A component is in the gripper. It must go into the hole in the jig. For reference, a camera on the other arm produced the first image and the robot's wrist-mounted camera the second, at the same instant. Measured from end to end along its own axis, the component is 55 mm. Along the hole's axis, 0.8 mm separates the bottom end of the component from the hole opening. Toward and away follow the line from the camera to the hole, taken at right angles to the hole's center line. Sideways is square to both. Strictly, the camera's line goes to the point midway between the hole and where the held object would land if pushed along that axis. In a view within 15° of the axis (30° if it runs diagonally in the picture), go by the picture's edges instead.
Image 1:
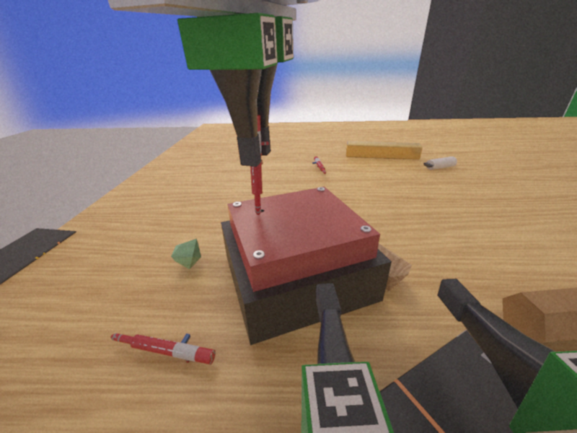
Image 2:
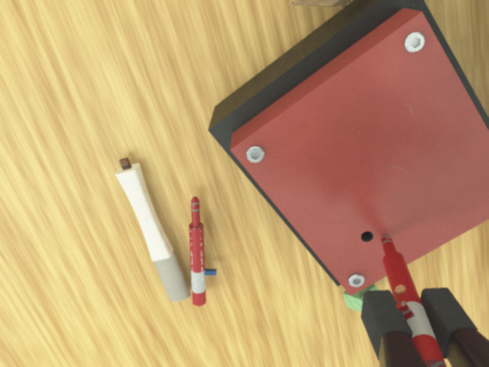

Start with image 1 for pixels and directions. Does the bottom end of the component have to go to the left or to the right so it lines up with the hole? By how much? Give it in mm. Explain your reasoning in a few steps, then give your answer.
Tip at [258, 214], hole at [261, 210]
Gap along the axis ≈ 0.8 mm
Pushed straight in, it lands at [258, 215]
Its miss has a component of 3.3 px to the left
Scale that way ≈ 1.67 px/mm
Offset = 3.3 / 1.67 = 2.0 mm
So: 2.0 mm right
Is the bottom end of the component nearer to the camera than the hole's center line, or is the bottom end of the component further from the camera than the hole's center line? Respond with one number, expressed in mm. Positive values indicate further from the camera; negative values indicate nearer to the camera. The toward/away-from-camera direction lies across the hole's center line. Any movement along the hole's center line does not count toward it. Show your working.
Image 1: tip at [258, 214], hole at [261, 210]
Image 2: tip at [385, 236], hole at [367, 236]
Let g be the gap along the axis, d the offset away from image 1's camera, and s the offset to the right in image 1
s ≈ -2.0 mm
In image 1 it looks -2.0 mm out along the axis: 0.87 g + 0.49 d = -2.0
In image 2 it looks 5.3 mm across the axis (right is positive): -1.0 d + 0.03 s = 5.3
Solving: g = 0.7 mm, d = -5.4 mm
So: -5.4
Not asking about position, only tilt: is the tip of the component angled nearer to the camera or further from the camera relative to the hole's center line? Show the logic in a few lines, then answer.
If it were straight, the component would be seen about 60° from end-on
It's seen about 65° from end-on
Its tail end leans 65 - 60 = 5° further from the camera, so its tip points nearer to the camera
So: Nearer
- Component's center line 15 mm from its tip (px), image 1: [257, 190]
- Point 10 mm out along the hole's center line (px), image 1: [260, 196]
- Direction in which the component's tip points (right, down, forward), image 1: [0.00, 0.90, 0.44]
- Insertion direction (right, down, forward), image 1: [0.02, 0.86, 0.51]
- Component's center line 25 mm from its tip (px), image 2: [401, 284]
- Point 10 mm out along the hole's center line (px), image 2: [374, 253]
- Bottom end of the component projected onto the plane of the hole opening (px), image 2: [384, 235]
